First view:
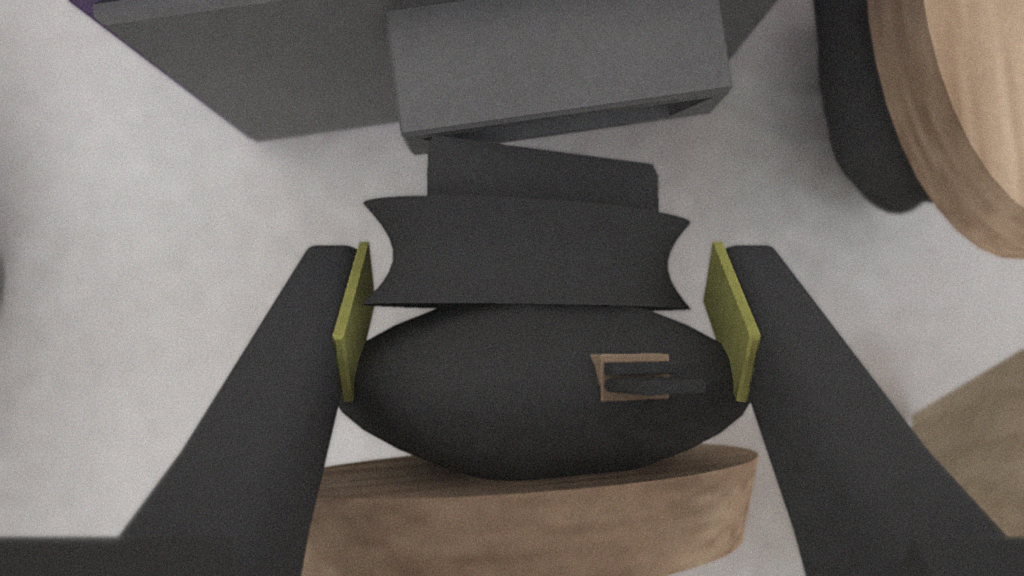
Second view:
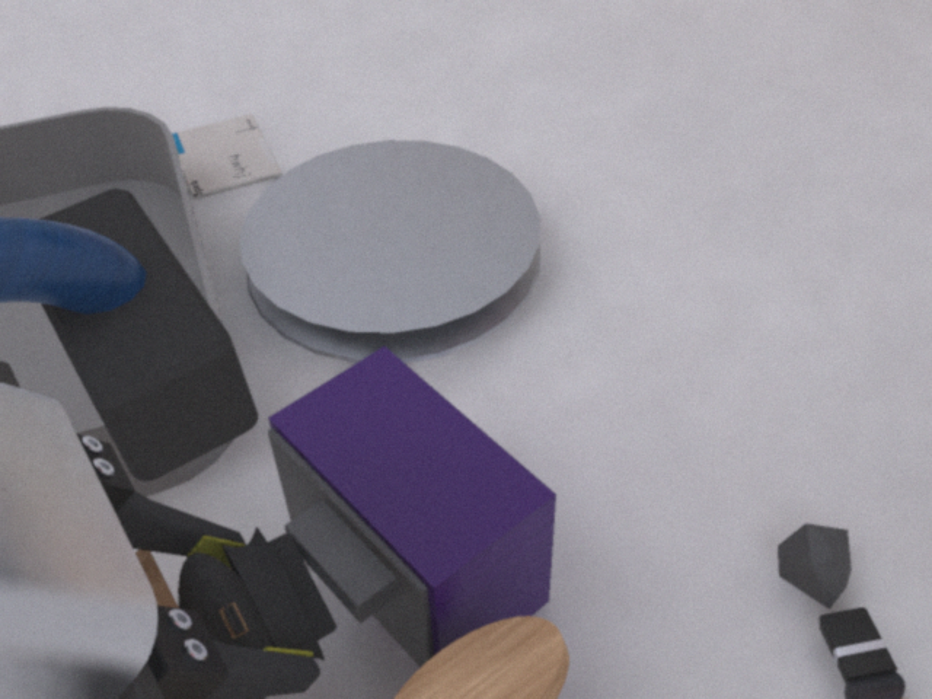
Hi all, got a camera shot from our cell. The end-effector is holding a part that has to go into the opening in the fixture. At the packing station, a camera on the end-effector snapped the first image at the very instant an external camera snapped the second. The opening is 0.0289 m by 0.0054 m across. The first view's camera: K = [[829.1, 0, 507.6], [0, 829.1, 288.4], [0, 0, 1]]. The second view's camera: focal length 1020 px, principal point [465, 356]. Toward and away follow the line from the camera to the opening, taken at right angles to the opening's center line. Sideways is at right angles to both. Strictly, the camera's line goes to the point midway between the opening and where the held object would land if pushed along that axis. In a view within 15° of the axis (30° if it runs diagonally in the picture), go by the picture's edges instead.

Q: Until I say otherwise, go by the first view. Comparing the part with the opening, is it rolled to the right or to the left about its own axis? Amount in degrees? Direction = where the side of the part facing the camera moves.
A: 30 deg right
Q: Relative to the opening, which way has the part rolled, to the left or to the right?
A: right
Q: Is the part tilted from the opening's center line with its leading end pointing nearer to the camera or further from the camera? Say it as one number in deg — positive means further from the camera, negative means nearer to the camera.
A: +1
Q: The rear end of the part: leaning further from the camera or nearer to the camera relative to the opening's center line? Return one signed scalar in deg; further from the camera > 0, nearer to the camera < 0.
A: -1
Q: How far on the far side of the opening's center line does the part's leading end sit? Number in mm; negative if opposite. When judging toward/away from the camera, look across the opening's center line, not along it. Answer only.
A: +4.5
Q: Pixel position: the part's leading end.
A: [539, 154]
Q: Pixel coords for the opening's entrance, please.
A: [564, 125]
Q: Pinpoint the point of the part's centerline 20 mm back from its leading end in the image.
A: [539, 343]
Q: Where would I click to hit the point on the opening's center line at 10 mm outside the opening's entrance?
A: [579, 222]
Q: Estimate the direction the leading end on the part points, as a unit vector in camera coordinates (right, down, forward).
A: [0.00, -1.00, 0.06]
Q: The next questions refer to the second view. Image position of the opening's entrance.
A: [321, 573]
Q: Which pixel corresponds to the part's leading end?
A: [312, 580]
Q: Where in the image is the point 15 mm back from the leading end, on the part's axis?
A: [259, 609]
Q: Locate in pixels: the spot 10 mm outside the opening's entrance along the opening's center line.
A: [288, 596]
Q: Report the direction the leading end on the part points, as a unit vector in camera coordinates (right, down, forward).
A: [0.84, -0.41, 0.36]
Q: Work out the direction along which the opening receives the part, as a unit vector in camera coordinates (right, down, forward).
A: [0.75, -0.49, 0.44]
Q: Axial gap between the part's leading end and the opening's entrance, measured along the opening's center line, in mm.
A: 1.6 mm
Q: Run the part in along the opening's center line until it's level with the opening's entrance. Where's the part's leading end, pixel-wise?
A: [317, 576]
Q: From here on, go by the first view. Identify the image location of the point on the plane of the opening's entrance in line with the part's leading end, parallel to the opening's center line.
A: [537, 139]
